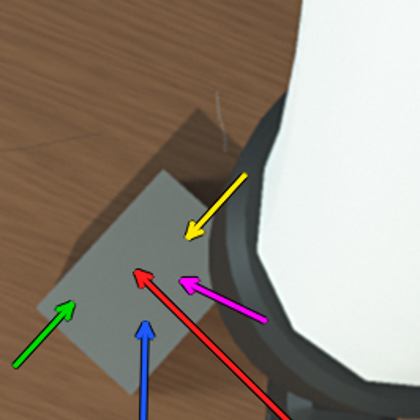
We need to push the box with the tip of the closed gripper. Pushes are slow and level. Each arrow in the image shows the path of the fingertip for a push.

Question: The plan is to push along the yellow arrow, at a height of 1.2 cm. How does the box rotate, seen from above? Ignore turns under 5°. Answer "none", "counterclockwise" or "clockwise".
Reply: none
